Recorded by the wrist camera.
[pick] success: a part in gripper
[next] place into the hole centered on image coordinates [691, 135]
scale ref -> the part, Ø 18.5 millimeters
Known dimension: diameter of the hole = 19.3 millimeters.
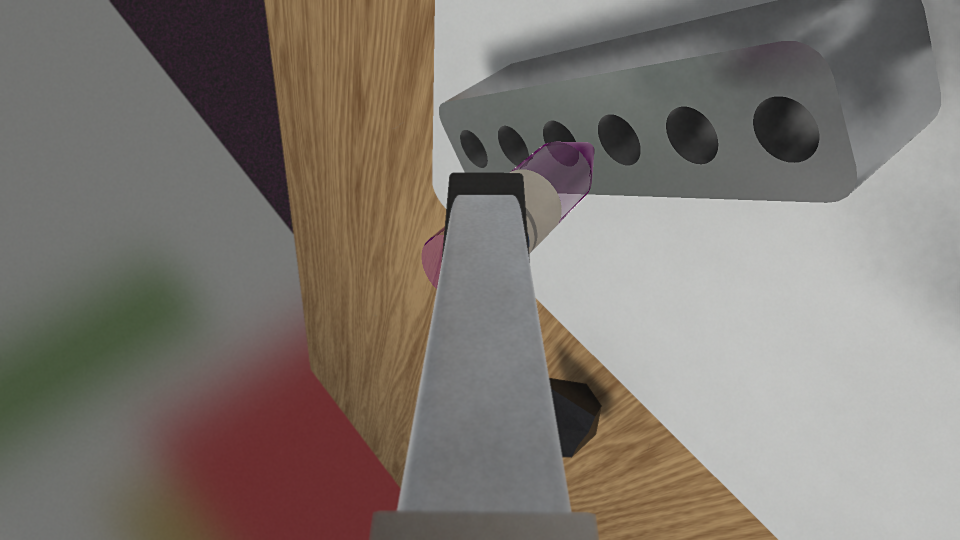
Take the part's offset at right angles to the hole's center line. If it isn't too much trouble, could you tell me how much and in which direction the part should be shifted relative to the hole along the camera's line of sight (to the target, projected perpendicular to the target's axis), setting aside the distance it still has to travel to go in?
4.3 mm toward the camera
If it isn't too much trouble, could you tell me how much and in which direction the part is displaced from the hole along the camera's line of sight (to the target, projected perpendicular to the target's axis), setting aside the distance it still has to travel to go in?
4.3 mm away from the camera
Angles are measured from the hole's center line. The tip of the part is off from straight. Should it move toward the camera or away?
toward
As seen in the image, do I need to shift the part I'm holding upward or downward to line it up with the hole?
downward
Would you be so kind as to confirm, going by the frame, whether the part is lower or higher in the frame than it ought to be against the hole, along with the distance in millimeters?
Higher, 14.4 mm
